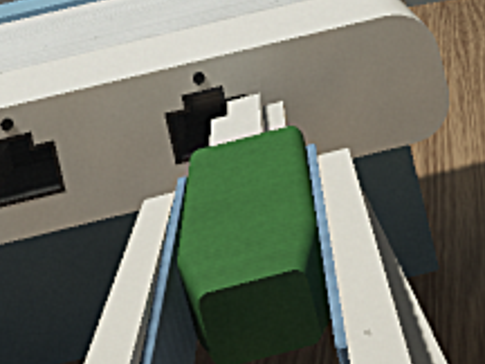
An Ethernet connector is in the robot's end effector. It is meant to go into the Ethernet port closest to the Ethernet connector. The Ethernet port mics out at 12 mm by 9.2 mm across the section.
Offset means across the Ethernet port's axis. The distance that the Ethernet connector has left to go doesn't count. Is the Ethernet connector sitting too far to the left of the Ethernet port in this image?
No
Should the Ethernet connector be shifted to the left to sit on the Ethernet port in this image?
Yes
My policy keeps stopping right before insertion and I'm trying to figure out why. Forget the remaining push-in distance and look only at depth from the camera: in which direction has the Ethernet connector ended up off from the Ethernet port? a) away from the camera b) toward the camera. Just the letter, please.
b
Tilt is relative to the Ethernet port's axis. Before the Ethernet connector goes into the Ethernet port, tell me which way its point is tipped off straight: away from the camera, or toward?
Toward
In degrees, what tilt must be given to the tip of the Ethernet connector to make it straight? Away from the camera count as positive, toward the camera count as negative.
+5°
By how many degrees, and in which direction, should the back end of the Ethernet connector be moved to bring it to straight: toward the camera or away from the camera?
5°, toward the camera
